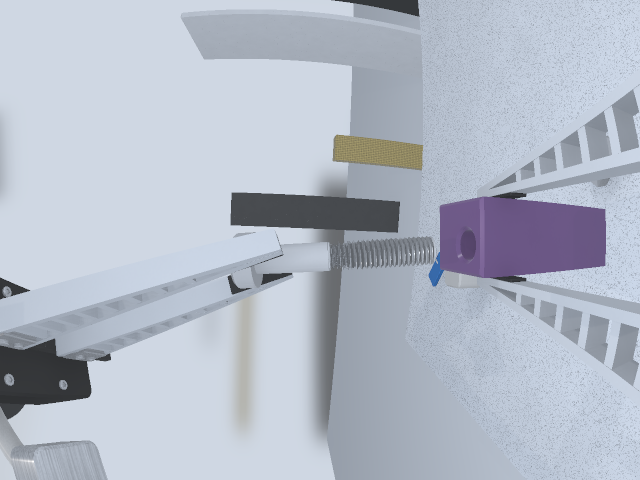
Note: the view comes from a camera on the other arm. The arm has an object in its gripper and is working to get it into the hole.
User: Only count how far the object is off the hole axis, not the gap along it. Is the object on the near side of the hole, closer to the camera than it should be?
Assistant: Yes

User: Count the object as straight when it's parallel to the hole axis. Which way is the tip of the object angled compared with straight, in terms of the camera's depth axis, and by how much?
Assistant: Toward the camera, 9°

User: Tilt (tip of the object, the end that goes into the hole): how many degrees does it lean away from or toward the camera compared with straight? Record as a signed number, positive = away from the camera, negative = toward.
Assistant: -9°

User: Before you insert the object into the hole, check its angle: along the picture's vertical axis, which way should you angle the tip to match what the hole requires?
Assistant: Down

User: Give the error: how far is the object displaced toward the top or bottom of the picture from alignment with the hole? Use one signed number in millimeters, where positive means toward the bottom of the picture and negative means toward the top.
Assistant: +1.6 mm
